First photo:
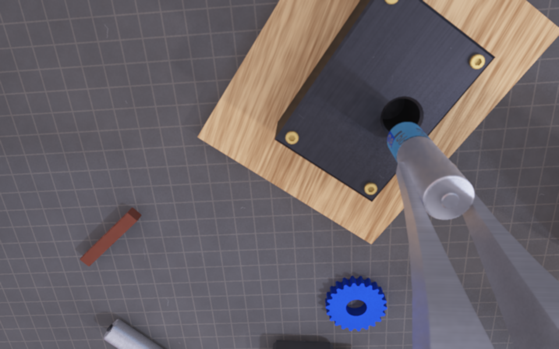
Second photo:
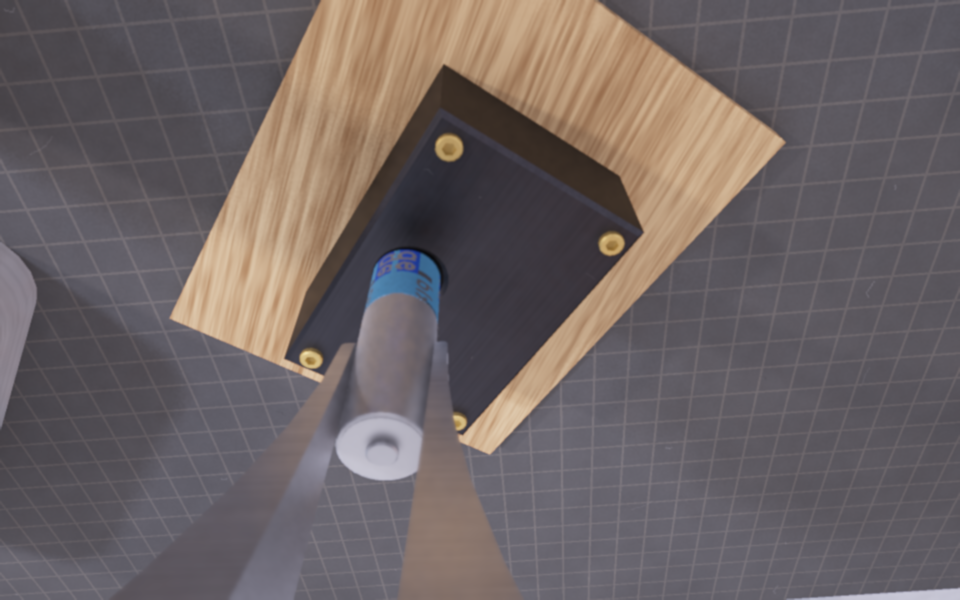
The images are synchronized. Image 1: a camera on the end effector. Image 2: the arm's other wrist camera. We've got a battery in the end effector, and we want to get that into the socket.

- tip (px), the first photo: (404, 138)
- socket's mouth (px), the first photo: (401, 117)
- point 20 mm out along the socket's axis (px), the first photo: (415, 131)
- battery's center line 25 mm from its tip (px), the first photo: (423, 163)
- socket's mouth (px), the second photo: (410, 279)
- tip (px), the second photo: (406, 278)
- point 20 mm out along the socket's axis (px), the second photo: (404, 333)
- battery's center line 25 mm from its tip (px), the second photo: (396, 349)
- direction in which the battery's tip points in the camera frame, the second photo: [-0.02, -0.54, 0.84]
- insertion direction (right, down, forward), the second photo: [-0.02, -0.58, 0.81]
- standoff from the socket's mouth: 9.1 mm
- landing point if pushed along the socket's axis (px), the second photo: (409, 255)
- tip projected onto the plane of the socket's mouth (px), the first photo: (399, 132)
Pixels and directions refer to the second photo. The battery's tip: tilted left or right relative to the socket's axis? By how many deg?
right, 1°
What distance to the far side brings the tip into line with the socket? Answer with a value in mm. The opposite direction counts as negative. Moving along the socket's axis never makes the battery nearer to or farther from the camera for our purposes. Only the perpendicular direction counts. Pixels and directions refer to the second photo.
6.3
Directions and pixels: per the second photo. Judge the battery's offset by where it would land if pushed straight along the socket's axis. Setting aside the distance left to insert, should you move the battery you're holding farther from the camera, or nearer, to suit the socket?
Farther
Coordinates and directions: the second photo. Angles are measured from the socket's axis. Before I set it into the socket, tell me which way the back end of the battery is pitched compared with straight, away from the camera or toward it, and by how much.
Toward the camera by 2°
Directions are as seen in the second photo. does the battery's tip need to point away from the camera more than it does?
no
